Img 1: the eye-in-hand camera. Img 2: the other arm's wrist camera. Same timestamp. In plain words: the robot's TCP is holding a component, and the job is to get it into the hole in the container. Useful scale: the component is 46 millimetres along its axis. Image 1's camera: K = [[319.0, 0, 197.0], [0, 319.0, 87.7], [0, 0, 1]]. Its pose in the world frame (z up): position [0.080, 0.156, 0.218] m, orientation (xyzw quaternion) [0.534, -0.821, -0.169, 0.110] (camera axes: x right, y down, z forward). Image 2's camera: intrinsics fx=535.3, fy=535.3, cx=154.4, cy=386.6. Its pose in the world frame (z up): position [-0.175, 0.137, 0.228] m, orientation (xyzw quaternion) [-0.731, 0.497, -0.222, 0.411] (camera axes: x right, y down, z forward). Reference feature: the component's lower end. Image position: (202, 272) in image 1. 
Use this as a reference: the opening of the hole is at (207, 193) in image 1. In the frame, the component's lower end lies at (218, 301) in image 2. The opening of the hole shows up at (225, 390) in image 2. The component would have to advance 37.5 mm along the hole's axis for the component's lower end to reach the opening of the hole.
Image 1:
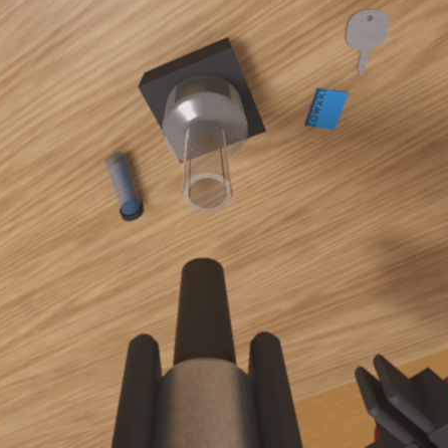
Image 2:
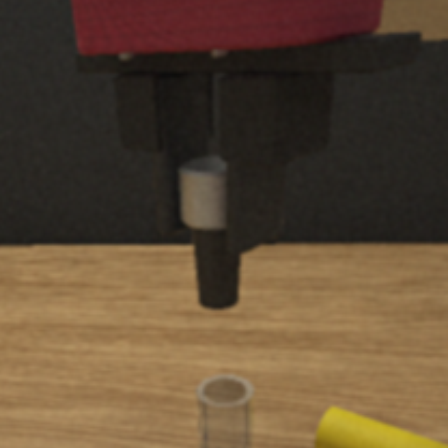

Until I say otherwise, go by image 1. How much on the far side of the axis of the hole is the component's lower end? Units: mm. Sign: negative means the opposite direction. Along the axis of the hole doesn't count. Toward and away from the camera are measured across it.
-0.1

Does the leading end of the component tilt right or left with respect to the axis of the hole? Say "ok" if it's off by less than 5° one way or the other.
ok

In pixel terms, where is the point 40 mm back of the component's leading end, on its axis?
(206, 443)

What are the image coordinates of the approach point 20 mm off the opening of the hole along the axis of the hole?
(208, 230)

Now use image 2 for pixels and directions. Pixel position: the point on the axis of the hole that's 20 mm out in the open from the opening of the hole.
(224, 346)

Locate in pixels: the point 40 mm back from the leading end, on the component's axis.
(216, 184)

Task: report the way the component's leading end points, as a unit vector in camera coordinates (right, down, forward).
[0.08, 0.82, 0.57]

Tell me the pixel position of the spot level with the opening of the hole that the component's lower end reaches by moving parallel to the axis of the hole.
(220, 387)

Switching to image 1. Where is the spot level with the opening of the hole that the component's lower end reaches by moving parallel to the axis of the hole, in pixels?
(201, 193)
